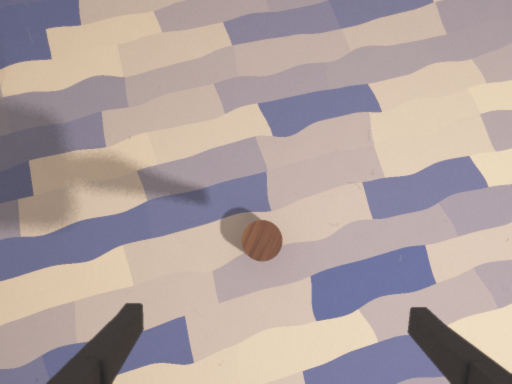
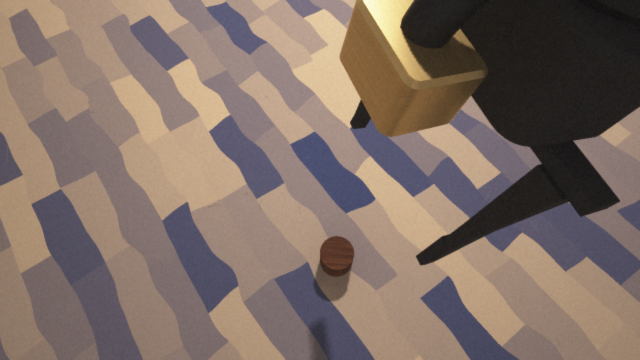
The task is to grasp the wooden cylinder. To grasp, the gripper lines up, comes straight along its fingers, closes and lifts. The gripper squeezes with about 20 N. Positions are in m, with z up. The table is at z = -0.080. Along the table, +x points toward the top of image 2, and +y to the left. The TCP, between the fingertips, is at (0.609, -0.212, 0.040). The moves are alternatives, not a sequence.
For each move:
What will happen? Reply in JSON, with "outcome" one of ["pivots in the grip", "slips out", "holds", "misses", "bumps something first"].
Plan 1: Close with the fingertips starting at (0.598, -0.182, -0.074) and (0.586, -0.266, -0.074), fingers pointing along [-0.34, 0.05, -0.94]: {"outcome": "bumps something first"}
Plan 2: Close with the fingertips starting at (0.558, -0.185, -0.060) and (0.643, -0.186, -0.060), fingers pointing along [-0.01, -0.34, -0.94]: {"outcome": "holds"}
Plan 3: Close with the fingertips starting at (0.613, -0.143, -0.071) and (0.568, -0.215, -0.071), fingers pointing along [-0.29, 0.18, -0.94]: {"outcome": "holds"}
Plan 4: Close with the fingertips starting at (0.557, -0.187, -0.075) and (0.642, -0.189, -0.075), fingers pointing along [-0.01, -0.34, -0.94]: {"outcome": "holds"}
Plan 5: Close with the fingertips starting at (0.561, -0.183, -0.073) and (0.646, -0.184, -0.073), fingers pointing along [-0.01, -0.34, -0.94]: {"outcome": "holds"}
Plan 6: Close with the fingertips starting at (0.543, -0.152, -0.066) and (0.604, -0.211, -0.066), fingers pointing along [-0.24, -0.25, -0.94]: {"outcome": "slips out"}
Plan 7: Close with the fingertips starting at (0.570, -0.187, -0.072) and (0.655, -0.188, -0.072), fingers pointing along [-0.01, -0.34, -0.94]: {"outcome": "holds"}
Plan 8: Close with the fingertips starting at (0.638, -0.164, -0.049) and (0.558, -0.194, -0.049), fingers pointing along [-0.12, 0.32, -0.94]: {"outcome": "misses"}
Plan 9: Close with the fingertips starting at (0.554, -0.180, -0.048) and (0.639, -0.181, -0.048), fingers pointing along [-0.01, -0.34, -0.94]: {"outcome": "misses"}
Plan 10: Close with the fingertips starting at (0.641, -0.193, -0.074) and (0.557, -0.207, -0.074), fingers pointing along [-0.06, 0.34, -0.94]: {"outcome": "slips out"}
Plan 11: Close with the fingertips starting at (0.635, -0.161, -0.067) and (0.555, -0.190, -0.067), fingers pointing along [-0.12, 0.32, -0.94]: {"outcome": "holds"}
